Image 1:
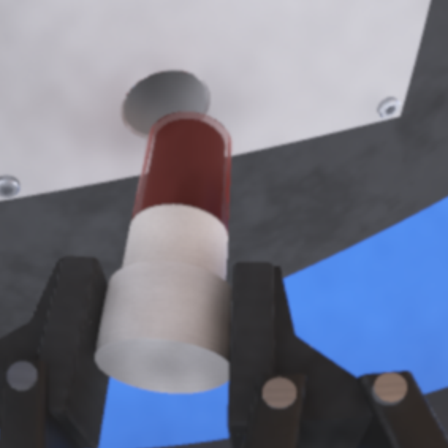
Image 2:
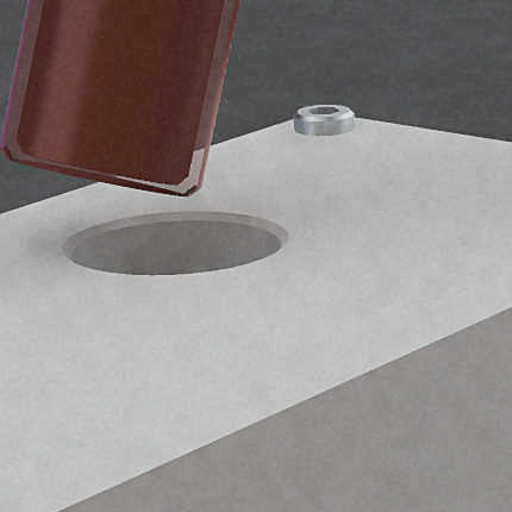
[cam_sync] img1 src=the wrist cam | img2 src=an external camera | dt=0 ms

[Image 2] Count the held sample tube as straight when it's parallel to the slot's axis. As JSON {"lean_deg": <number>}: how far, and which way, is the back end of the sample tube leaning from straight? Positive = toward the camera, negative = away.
{"lean_deg": -13}

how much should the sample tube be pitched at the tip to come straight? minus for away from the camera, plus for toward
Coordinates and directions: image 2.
-13°

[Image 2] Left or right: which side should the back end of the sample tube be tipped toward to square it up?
Left

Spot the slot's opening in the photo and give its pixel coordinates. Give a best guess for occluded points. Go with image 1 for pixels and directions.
(166, 106)

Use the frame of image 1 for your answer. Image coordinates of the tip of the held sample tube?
(190, 139)

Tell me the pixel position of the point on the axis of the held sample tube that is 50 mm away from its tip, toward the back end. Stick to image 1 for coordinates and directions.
(165, 345)

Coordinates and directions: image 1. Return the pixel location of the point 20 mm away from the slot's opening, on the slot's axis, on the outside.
(188, 172)

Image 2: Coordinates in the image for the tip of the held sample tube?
(98, 177)

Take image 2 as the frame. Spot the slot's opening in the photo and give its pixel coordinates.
(176, 242)

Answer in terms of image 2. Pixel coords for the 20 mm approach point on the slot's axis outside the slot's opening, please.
(162, 27)

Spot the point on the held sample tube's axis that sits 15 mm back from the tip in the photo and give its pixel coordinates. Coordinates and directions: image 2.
(131, 15)

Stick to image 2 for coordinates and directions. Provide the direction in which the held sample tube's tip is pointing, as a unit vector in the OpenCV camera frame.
[-0.21, 0.98, 0.06]

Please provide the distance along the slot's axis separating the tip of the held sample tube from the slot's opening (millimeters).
6.2 mm

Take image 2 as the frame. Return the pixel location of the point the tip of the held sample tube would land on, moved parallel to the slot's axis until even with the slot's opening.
(103, 243)

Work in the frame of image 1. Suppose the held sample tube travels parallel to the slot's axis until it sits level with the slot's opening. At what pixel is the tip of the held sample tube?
(183, 121)

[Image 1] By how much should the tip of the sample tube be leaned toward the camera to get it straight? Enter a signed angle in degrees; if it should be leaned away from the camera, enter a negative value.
7°
